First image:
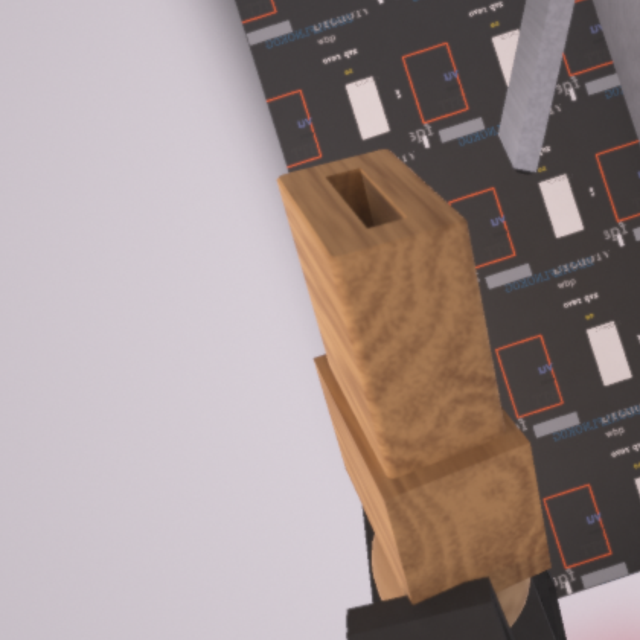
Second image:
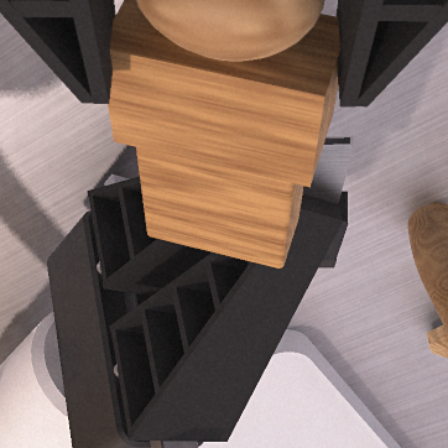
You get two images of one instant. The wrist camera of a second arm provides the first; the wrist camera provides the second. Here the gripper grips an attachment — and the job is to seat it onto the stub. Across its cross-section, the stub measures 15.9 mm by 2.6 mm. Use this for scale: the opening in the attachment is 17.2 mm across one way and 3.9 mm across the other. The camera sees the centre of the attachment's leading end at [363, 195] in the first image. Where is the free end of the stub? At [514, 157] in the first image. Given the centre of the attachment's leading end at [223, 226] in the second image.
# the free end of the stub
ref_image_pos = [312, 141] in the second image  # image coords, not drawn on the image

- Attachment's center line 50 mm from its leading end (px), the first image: [450, 560]
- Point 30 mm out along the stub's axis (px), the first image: [468, 373]
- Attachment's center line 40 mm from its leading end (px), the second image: [225, 47]
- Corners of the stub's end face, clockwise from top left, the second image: [274, 139], [350, 137], [350, 144], [274, 145]
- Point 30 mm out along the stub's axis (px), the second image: [323, 60]
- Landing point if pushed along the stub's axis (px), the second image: [224, 230]
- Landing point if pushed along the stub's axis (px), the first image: [367, 169]

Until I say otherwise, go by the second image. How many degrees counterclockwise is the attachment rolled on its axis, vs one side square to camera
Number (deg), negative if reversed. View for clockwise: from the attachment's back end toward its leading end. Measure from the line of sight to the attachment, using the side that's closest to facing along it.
-16

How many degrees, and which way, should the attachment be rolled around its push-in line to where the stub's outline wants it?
16° counterclockwise.

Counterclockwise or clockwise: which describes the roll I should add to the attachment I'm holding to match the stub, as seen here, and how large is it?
Counterclockwise, 16°.

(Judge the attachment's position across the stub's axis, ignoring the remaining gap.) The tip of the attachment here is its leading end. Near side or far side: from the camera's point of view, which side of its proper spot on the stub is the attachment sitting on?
Near side

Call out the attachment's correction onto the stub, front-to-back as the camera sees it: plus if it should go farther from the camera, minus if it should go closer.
+17.4 mm

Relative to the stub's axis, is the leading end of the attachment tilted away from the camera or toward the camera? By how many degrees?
Toward, 21 degrees

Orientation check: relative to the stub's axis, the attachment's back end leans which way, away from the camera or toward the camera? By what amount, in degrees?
Away, 21 degrees

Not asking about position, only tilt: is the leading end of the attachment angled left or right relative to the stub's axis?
Left

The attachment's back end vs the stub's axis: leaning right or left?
Right

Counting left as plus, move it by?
-16.9 mm

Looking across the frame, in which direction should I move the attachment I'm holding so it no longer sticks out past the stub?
To the right.

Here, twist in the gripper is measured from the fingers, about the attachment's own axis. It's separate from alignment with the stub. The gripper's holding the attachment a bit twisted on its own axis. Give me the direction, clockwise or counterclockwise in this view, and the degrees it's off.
Clockwise, 16°

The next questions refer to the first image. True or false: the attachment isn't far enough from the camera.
True

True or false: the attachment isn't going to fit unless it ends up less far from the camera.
False
